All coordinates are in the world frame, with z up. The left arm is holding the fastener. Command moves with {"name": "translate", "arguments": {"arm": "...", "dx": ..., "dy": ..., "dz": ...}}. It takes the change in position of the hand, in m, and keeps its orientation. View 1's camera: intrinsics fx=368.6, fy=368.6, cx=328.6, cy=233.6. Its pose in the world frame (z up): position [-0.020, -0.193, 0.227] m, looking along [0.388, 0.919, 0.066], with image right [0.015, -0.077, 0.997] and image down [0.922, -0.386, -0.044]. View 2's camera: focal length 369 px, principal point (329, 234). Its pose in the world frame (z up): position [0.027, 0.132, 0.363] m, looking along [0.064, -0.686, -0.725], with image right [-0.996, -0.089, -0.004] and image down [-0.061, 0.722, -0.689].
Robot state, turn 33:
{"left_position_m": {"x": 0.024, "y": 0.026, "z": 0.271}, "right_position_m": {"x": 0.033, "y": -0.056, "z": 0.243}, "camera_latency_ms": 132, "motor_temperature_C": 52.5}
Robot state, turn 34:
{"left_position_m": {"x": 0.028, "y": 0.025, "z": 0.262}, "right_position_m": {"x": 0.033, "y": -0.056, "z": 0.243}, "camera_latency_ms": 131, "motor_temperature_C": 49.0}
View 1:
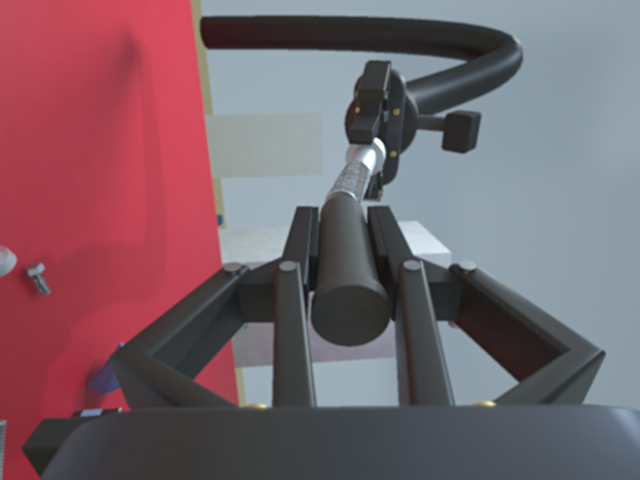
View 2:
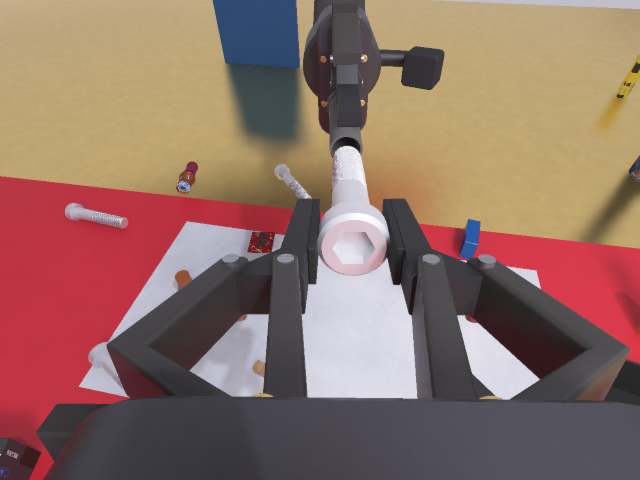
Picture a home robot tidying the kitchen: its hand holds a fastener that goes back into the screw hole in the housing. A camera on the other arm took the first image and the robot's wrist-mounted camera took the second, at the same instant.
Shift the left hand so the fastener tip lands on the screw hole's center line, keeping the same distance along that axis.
{"name": "translate", "arguments": {"arm": "left", "dx": 0.000, "dy": 0.000, "dz": 0.000}}

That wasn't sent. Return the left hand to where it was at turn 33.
{"name": "translate", "arguments": {"arm": "left", "dx": -0.004, "dy": 0.001, "dz": 0.009}}
